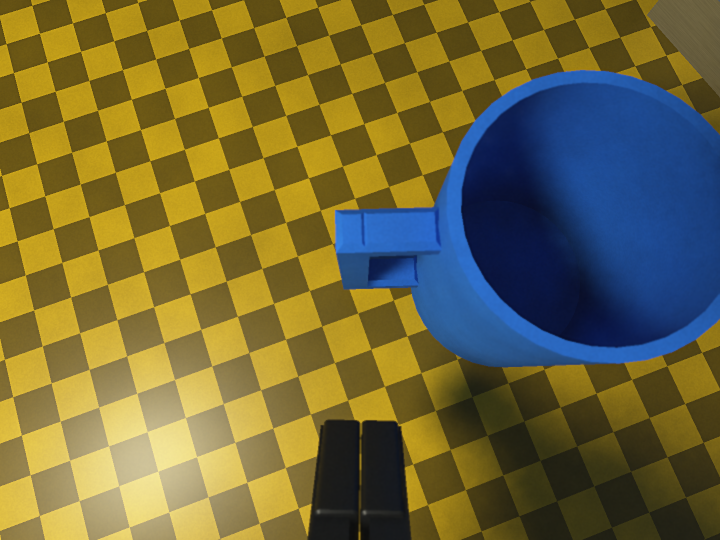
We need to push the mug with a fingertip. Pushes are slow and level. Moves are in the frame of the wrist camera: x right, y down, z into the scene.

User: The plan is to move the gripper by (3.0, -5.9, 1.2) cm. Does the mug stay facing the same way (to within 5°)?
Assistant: No

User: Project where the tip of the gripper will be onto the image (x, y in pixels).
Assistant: (460, 237)

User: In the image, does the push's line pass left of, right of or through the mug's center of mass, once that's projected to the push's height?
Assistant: Left of it

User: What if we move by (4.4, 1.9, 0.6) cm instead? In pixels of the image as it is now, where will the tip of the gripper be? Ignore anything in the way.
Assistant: (513, 508)

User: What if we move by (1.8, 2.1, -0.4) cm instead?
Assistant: (426, 531)

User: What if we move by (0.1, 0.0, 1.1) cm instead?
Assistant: (364, 436)

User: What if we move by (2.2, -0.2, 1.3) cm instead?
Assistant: (435, 425)

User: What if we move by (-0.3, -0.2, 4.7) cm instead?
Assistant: (351, 398)
